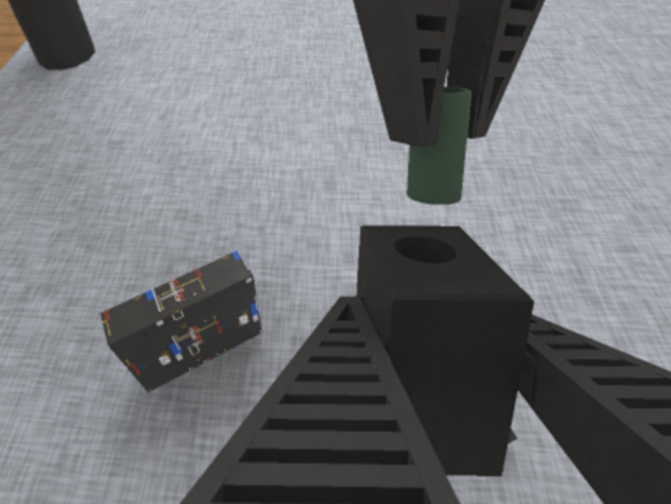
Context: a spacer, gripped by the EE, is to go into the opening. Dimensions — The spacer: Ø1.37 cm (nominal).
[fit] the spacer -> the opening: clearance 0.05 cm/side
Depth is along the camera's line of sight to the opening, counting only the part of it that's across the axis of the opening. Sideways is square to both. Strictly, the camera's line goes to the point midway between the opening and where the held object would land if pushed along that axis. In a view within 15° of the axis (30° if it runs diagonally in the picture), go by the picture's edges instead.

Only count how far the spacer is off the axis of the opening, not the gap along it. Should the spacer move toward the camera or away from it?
toward

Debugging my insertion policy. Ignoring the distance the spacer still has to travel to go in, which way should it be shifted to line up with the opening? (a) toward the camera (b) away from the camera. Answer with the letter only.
a

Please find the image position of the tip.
(433, 195)

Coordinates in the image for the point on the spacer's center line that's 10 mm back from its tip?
(436, 159)

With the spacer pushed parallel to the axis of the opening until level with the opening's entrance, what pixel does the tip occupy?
(429, 229)

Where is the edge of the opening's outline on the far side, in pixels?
(425, 237)

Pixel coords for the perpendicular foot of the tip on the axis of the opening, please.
(428, 211)

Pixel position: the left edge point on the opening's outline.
(393, 244)

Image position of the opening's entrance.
(424, 249)

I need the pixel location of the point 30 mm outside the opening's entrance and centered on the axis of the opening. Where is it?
(437, 127)

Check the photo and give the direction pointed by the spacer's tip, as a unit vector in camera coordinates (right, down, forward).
[0.04, 0.96, 0.29]

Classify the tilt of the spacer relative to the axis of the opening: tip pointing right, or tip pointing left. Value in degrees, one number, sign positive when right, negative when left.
2

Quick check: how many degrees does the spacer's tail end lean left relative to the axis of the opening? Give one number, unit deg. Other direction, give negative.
2
